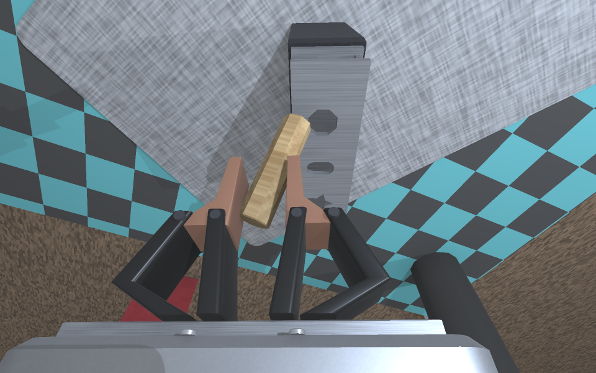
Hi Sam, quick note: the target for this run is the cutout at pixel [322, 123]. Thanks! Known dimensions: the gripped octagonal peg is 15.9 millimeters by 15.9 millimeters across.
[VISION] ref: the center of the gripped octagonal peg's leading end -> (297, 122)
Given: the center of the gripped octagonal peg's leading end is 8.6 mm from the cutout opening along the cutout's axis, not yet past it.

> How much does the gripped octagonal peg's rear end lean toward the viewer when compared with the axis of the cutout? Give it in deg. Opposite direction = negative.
-22

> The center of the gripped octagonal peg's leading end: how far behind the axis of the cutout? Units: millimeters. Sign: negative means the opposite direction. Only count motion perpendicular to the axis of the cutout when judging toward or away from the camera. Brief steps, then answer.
Tip at (297, 122), cutout at (322, 123)
Gap along the axis ≈ 8.6 mm
Pushed straight in, it lands at (297, 115)
Its miss has a component of 9.4 px toward the viewer
Scale that way ≈ 1.47 px/mm
Offset = 9.4 / 1.47 = 6.4 mm
=> -6.4

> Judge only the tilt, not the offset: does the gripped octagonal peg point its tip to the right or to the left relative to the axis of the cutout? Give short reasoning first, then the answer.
Tip at (297, 122)
50 mm back along its center line: (263, 198)
If it were straight, that would be at (297, 181)
The difference has a component of 39.3 px to the left
At about 2.07 px/mm, that's 39.3 / 2.07 = 19.0 mm
Its rear end leans asin(19.0 / 50) = 22° that way, so its tip points to the right
=> Right
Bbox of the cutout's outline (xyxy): [308, 109, 337, 135]
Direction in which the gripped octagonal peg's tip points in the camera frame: [0.35, -0.86, 0.36]
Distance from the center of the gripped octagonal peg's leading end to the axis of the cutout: 16.0 mm
